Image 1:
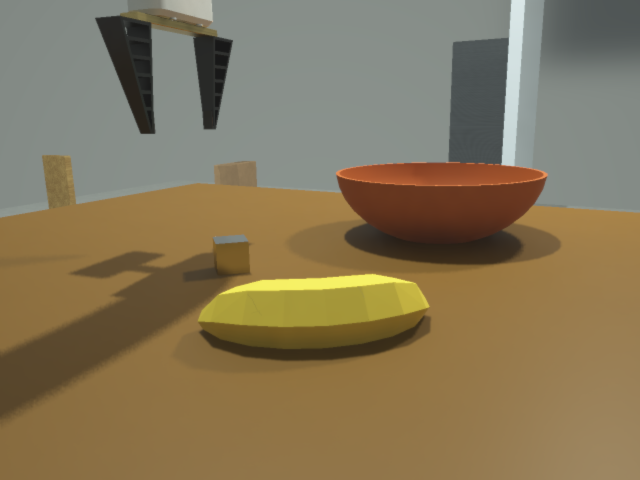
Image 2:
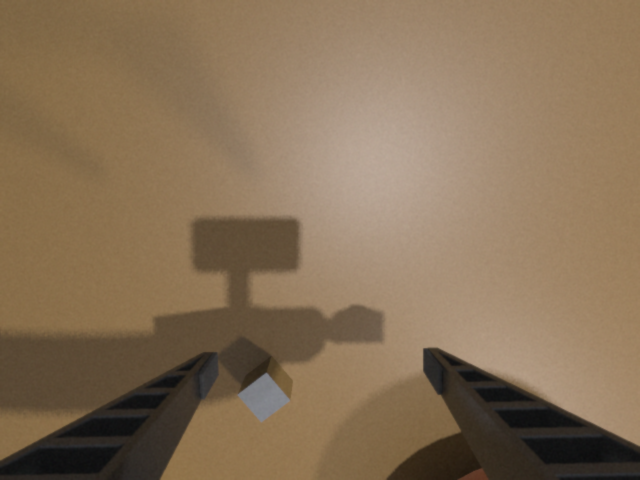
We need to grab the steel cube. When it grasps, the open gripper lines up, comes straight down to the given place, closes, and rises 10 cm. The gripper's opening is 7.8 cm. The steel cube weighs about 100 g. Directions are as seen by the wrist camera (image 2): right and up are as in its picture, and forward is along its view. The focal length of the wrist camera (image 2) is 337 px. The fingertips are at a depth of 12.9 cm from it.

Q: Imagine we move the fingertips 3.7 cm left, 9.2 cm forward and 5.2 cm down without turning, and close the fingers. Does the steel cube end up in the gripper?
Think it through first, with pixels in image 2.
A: Open fingertips: [203, 391] and [323, 388]
Their height above the table: 1.5 cm
Way in: clear.
The fingers overlap it by 0.9 cm from their tips.
Width at the pads: 3.2 cm
Once gripped, the pads press on it head-on.
Weight: about 100 g
Center of mass: [266, 387], 0.1 cm horizontally from the middle of where it's gripped
The pads can hold that.
Answer: Yes.

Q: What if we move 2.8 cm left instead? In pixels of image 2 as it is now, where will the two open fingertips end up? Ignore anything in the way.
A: [146, 363] and [350, 359]

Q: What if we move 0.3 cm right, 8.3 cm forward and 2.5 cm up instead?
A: [262, 274] and [387, 272]

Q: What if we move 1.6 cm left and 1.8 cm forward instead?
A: [193, 348] and [373, 344]

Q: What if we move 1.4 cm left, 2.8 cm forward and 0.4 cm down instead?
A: [206, 350] and [374, 347]

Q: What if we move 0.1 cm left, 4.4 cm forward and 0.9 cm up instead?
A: [241, 315] and [393, 312]

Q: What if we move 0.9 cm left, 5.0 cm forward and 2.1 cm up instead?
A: [230, 289] and [377, 286]

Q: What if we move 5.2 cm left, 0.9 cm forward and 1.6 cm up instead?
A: [97, 316] and [287, 313]
